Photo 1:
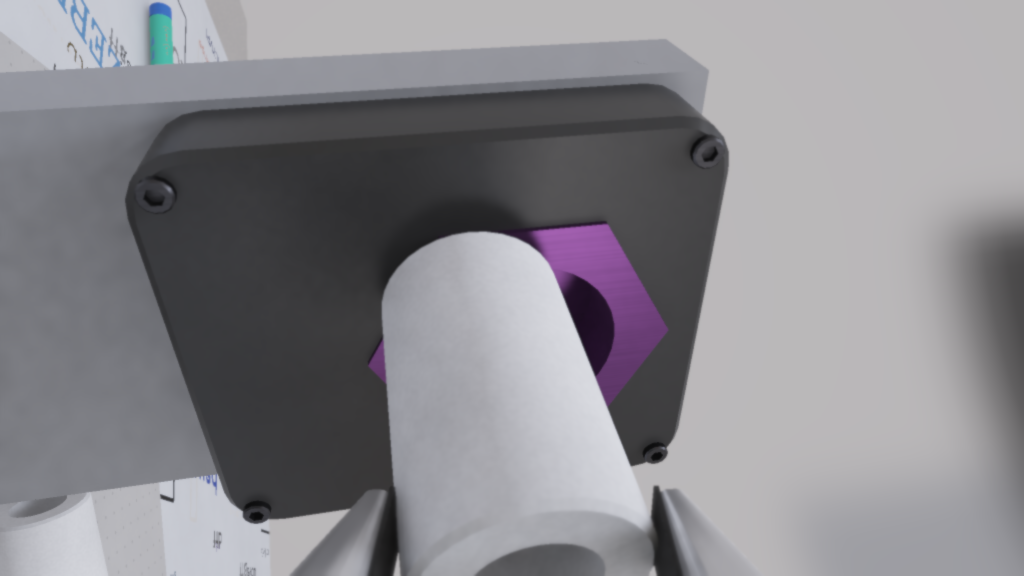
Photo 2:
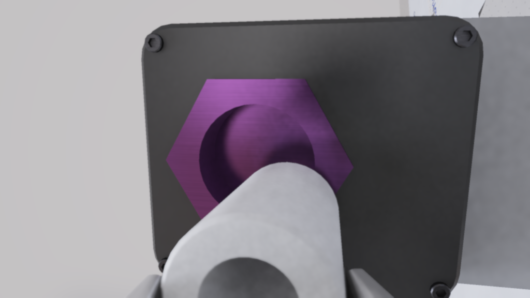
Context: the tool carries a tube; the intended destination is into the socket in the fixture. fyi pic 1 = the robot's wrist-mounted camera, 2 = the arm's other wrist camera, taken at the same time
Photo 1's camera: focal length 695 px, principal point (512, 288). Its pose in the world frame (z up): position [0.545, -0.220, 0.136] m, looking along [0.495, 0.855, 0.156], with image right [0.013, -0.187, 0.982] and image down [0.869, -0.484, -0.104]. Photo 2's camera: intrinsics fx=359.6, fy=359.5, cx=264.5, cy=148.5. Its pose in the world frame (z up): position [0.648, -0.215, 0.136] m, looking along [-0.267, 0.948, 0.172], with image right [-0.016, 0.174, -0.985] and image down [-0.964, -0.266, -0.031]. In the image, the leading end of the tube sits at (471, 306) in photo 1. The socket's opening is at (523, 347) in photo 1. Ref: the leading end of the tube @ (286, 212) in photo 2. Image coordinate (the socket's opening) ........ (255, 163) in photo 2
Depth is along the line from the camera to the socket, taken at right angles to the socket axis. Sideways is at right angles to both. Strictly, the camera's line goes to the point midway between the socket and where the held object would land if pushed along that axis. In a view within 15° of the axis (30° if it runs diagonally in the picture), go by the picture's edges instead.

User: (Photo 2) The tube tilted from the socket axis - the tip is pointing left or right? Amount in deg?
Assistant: right, 2°
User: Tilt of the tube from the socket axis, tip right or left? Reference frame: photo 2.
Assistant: right
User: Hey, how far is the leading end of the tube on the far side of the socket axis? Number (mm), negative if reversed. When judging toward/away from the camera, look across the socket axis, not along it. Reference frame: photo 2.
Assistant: 7
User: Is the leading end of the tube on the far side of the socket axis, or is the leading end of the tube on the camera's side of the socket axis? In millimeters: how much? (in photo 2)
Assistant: far side, 7 mm
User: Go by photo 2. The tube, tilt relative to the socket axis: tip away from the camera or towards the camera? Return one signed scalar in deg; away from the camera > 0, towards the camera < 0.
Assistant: 3
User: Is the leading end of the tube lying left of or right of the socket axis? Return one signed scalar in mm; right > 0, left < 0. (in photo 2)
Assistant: 15
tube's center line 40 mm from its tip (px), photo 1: (519, 516)
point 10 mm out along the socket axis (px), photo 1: (535, 384)
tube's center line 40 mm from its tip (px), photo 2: (259, 279)
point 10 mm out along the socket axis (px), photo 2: (247, 171)
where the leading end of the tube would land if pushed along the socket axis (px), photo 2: (288, 208)
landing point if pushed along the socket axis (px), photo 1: (468, 293)
